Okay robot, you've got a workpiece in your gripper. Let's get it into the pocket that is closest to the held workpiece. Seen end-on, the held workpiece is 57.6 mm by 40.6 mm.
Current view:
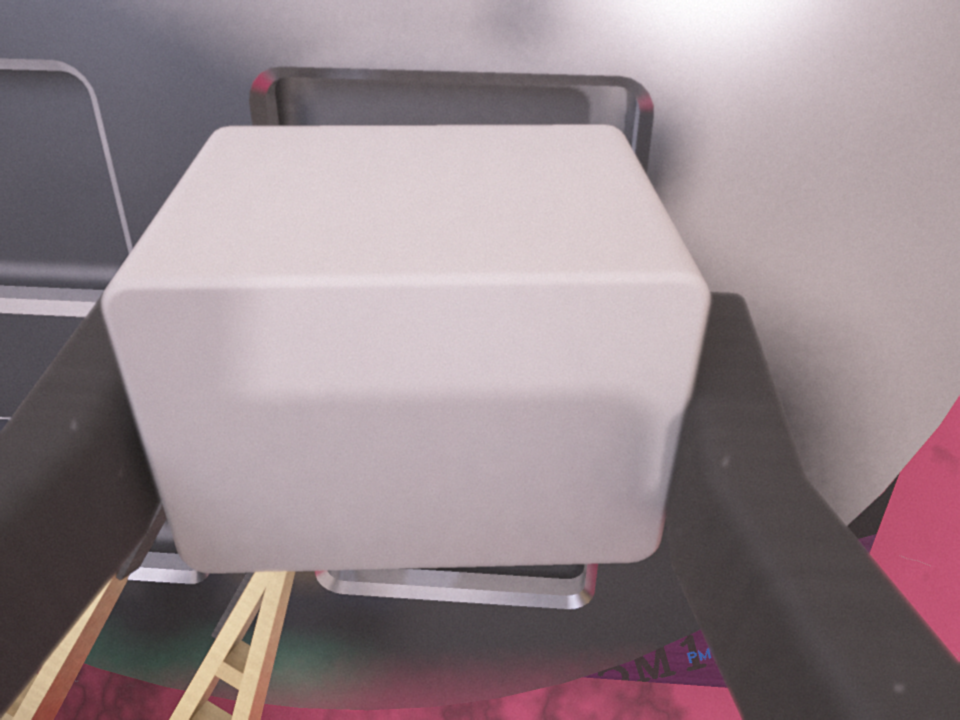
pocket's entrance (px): (449, 214)
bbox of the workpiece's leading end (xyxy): [211, 128, 623, 365]
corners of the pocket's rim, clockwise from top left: (258, 79), (643, 90), (615, 331), (290, 316)
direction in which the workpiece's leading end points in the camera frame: [-0.04, -0.58, 0.82]
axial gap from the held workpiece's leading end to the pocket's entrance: 13.9 mm
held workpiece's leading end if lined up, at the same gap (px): (439, 249)
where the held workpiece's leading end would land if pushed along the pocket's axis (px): (435, 222)

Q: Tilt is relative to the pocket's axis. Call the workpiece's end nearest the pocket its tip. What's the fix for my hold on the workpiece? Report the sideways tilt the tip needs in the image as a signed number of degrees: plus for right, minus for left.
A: 7°

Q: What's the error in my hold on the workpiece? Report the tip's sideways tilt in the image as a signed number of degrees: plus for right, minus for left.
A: -7°

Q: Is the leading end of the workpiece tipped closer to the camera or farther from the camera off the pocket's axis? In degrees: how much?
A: closer, 1 degree

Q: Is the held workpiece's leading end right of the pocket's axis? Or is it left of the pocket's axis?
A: left

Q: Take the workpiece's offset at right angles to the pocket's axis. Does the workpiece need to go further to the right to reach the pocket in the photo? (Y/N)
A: Y

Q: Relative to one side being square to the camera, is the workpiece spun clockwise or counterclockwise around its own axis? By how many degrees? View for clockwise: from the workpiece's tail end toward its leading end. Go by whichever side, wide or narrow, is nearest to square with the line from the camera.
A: counterclockwise, 4 degrees

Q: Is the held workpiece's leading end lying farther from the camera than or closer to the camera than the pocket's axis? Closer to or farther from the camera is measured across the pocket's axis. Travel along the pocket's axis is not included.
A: farther
